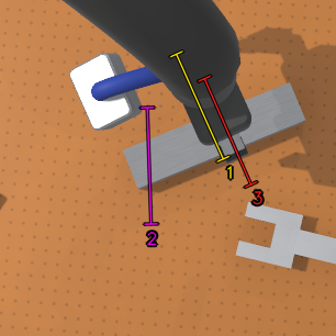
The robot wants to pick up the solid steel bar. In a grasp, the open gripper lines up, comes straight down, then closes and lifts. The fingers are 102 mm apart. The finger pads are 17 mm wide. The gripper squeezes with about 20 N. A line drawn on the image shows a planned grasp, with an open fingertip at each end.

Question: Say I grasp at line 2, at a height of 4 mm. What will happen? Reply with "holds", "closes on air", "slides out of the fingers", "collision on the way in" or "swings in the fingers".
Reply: swings in the fingers
